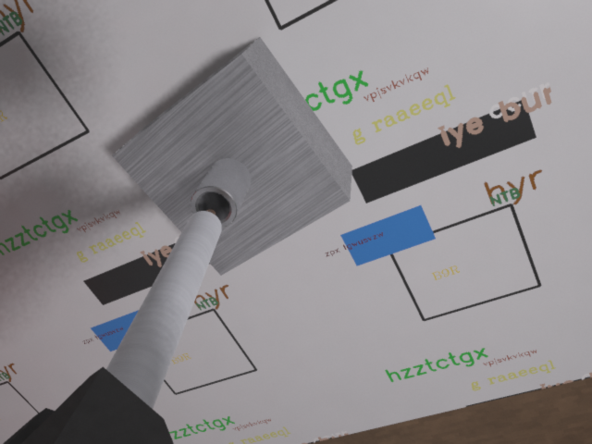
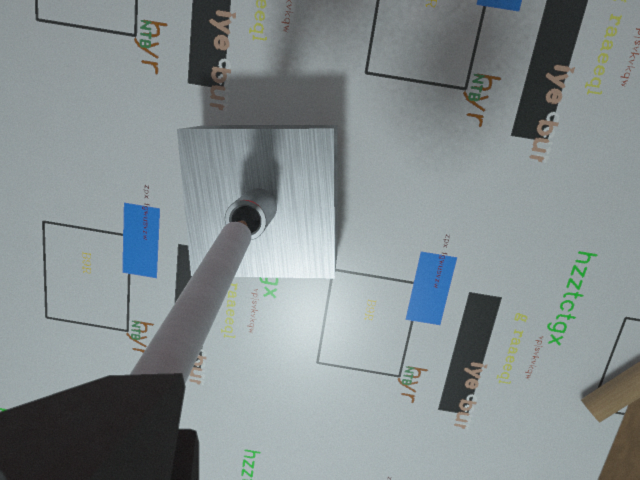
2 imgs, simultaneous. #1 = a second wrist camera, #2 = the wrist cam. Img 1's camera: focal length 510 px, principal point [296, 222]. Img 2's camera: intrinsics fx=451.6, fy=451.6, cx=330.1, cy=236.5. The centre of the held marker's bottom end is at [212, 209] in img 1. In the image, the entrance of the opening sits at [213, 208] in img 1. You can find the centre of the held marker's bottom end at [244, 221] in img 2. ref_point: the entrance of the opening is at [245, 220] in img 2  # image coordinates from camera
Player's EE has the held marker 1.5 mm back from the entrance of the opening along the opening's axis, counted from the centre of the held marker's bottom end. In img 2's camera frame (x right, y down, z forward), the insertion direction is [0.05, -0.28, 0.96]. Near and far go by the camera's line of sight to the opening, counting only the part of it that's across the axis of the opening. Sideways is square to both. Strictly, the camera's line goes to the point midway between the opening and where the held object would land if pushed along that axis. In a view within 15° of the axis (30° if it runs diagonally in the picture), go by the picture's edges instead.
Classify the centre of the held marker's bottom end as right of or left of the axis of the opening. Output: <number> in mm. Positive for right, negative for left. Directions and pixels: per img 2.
-0.1
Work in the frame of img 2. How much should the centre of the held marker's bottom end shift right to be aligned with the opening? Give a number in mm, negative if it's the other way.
0.1
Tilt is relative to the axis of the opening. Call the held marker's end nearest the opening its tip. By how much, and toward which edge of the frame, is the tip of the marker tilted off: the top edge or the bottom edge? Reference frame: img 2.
7° toward the top edge
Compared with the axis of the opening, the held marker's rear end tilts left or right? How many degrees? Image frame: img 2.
1° right
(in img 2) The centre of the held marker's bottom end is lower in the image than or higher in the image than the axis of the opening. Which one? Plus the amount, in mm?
0.1 mm higher
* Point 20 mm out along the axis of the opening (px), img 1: [200, 230]
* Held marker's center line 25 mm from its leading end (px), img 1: [201, 234]
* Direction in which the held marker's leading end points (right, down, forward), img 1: [0.03, -0.40, 0.91]
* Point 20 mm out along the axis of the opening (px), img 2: [234, 231]
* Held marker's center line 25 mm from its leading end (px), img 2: [232, 242]
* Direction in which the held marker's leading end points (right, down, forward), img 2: [0.03, -0.40, 0.91]
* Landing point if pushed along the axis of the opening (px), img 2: [245, 220]
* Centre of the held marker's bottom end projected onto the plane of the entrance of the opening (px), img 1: [213, 208]
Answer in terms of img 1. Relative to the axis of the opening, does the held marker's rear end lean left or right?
Right
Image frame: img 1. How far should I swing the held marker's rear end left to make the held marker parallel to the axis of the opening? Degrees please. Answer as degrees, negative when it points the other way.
2
